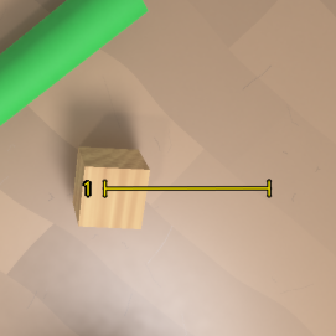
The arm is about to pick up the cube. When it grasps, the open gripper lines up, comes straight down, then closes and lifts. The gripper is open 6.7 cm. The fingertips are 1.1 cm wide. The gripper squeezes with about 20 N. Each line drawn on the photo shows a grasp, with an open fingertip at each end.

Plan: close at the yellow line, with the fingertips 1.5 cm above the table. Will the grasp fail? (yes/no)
yes
